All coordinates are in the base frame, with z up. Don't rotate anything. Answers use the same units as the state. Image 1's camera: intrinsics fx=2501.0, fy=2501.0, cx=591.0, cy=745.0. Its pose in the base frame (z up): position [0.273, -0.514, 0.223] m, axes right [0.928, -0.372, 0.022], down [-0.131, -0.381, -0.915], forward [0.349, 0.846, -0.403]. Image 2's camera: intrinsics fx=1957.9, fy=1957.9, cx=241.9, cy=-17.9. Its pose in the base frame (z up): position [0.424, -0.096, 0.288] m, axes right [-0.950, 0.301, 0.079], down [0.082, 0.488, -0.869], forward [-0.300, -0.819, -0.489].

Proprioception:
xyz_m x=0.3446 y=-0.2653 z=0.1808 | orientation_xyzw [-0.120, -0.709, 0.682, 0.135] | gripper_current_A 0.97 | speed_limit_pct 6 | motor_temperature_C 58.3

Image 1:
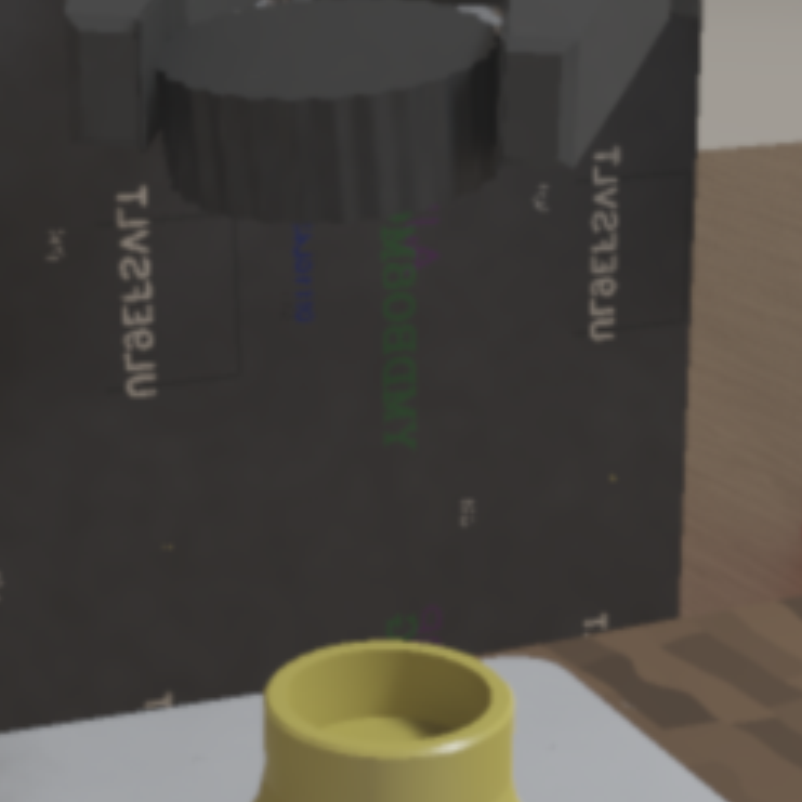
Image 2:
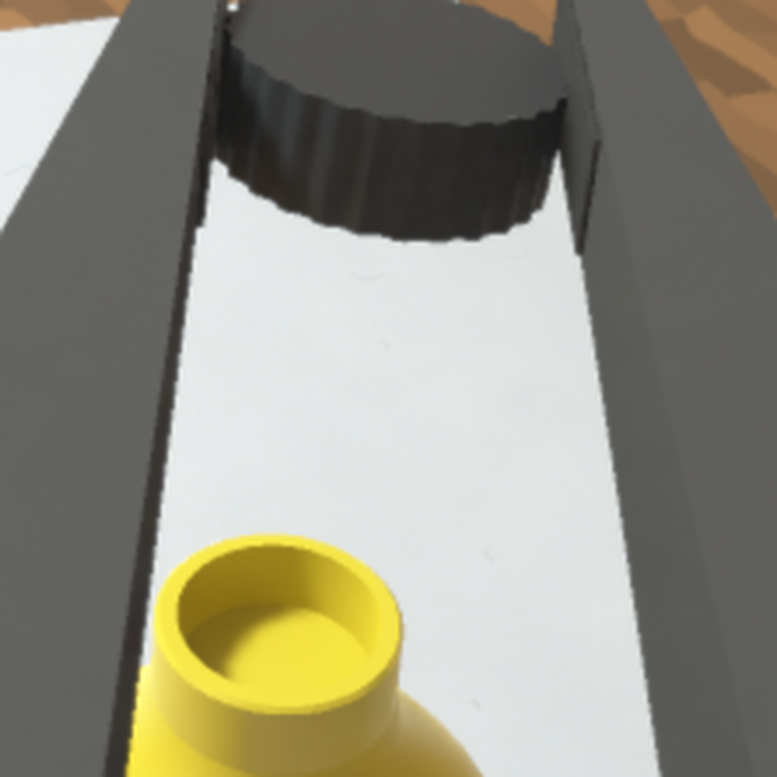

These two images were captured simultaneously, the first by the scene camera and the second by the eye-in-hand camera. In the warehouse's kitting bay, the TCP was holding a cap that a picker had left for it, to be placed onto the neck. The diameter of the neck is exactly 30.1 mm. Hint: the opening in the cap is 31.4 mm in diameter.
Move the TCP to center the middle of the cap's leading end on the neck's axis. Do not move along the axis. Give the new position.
x=0.3506 y=-0.2675 z=0.1806
